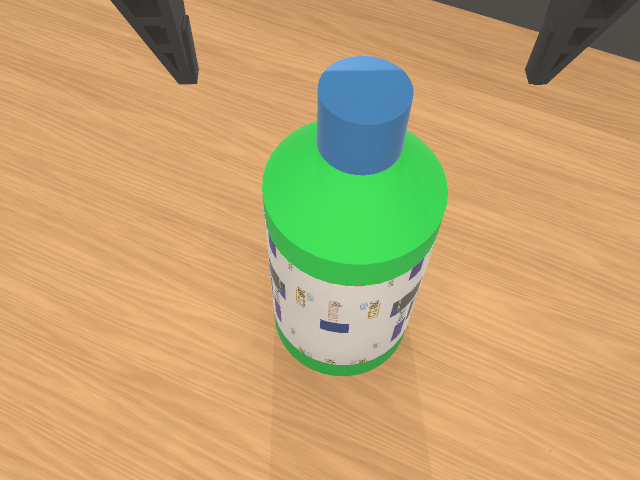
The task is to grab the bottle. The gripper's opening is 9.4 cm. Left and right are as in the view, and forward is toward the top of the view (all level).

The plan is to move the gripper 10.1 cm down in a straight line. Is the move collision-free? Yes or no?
No
